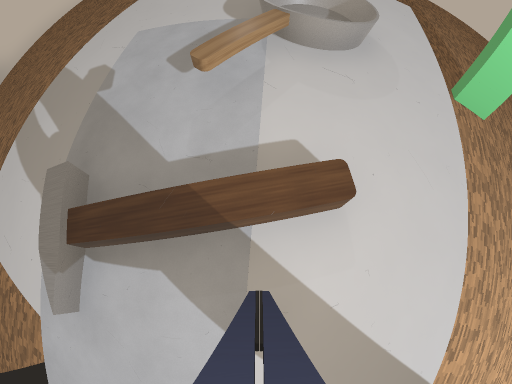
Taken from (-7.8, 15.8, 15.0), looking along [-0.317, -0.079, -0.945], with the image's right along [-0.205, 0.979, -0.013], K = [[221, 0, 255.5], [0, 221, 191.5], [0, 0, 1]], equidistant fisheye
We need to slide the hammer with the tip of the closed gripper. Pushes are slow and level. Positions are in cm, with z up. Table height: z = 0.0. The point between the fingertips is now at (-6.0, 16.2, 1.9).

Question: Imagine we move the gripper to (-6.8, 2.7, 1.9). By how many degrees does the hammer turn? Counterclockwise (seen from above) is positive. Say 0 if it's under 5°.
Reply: 15
